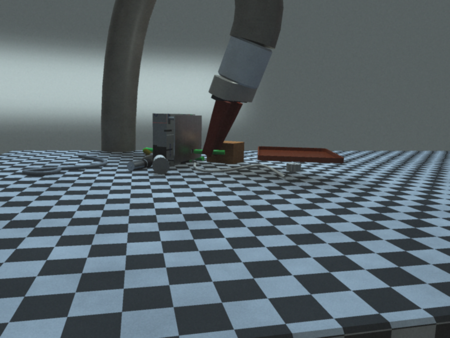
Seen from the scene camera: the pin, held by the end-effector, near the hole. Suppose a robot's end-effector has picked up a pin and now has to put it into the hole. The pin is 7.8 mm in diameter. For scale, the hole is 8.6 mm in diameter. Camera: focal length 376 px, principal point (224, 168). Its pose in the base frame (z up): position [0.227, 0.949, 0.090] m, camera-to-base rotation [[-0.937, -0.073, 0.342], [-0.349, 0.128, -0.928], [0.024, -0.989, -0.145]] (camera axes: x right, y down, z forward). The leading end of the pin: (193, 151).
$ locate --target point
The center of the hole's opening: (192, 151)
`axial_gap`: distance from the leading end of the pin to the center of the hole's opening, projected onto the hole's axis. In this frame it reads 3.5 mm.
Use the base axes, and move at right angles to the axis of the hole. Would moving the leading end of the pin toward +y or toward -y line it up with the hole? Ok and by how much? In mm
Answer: Hard to tell from this view: somewhere between 7.0 mm -y and 10.0 mm +y. I'd look again from closer, or from another side.
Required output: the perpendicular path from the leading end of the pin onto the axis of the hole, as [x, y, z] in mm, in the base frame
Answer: [0.0, -1.4, 0.0]
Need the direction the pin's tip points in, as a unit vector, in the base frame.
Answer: [0.98, 0.21, -0.01]
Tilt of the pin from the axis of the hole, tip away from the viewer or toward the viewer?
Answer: toward
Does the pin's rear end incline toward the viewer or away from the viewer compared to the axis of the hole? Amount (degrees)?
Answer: 12° away
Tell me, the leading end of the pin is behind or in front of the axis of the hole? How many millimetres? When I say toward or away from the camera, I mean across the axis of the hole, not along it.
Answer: Can't tell exactly from this view: somewhere between 13.0 mm in front and 5.0 mm behind. I'd look again from closer, or from another side.
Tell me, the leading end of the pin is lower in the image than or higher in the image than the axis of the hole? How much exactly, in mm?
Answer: 0.1 mm lower
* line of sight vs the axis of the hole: 65°
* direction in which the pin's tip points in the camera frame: [-0.99, -0.04, 0.14]
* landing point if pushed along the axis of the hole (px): (191, 151)
